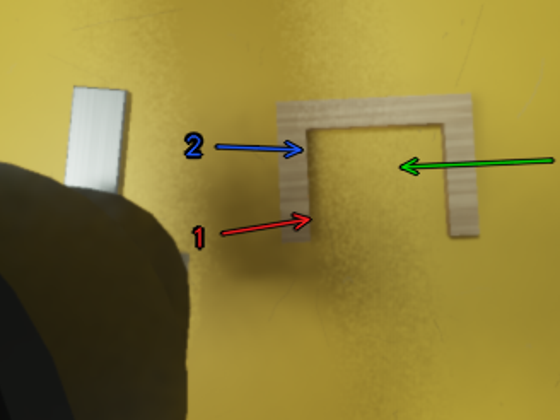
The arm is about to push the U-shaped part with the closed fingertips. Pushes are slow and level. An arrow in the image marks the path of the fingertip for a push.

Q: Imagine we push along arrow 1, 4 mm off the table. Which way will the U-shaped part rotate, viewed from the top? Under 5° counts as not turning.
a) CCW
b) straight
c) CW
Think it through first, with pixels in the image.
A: The push goes from (222, 233) to (308, 219).
In the image, it goes mostly right.
The center of mass is at (375, 150).
The push's line passes below the center of mass.
Pushing right, below the center of mass, turns it counterclockwise.
Answer: a
